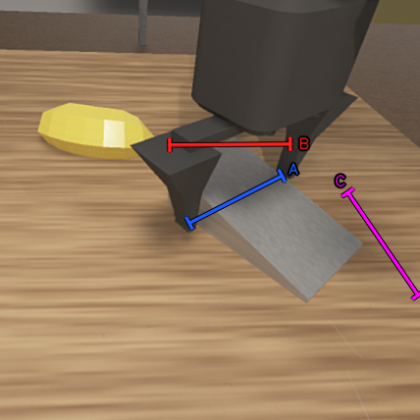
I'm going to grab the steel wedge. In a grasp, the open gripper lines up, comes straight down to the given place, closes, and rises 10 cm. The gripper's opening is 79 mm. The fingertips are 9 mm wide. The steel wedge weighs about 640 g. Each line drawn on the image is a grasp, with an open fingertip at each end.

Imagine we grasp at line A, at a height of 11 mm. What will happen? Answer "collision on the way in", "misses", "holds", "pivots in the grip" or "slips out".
holds
